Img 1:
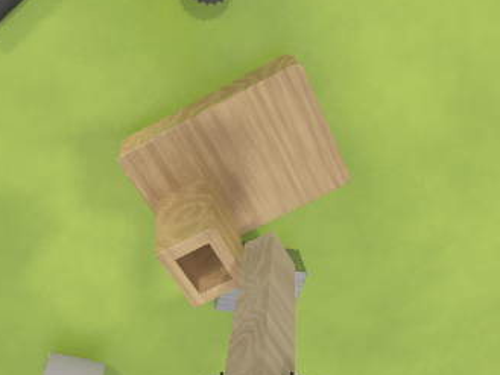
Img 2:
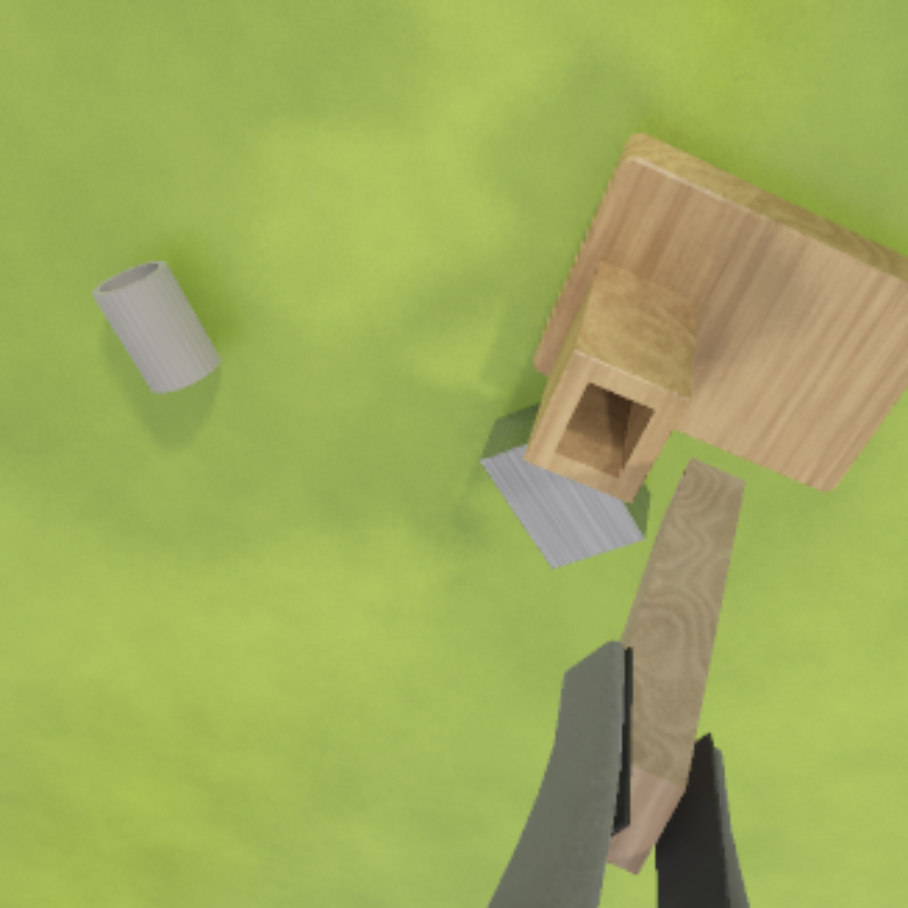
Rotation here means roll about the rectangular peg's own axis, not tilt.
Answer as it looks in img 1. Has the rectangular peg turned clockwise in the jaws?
no
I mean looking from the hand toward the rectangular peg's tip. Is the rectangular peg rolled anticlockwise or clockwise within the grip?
anticlockwise
